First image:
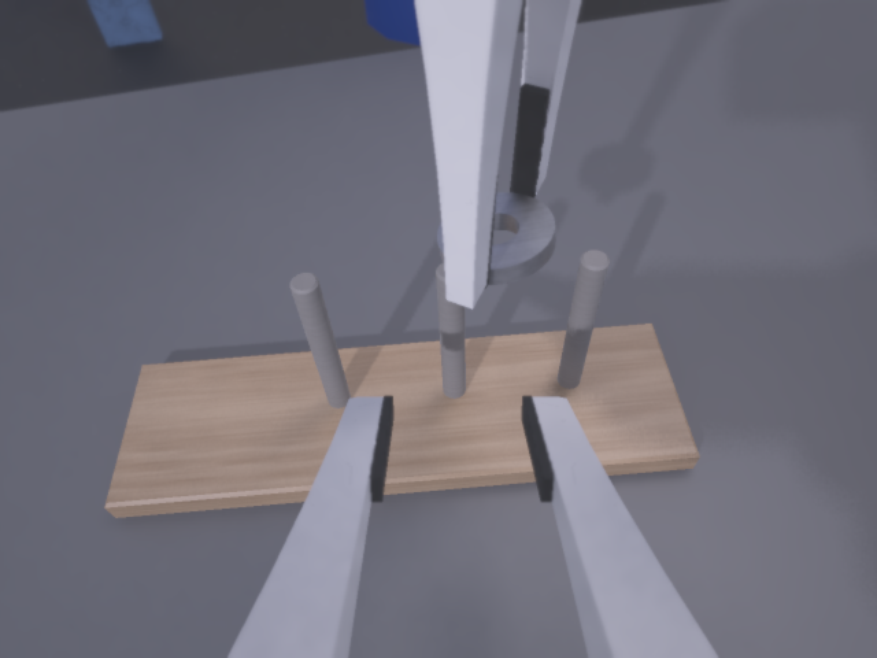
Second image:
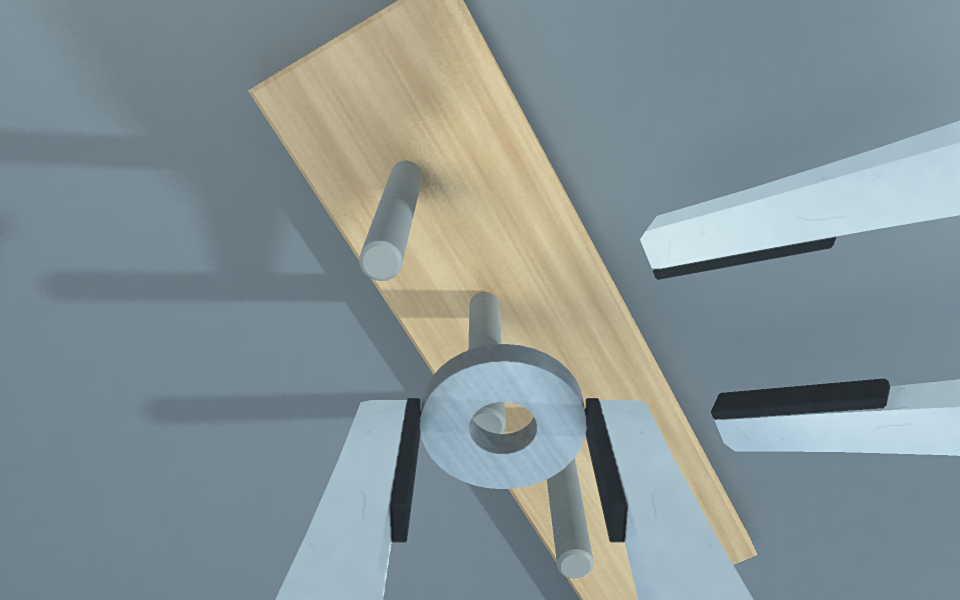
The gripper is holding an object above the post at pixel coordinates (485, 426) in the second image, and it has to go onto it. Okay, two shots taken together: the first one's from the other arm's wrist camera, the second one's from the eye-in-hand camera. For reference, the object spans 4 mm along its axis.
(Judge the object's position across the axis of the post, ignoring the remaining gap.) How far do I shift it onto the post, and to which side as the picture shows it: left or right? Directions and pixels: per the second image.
2.6 mm to the left
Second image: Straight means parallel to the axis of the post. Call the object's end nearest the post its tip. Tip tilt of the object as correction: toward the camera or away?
As correction, the tip should be tilted 9° away from the camera.
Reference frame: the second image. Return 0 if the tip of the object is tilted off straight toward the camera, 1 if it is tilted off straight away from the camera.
0
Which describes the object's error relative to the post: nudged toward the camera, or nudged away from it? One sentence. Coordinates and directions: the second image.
It's nudged toward the camera.
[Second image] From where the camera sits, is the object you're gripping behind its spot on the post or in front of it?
In front
